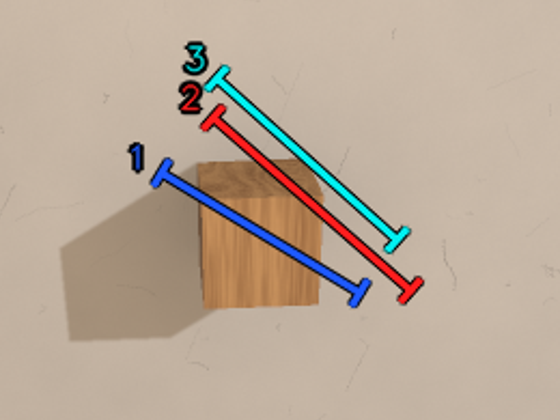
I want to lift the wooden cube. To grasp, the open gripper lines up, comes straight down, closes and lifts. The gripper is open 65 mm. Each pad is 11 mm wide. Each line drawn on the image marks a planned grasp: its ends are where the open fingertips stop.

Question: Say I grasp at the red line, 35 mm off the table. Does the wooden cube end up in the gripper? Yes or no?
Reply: No
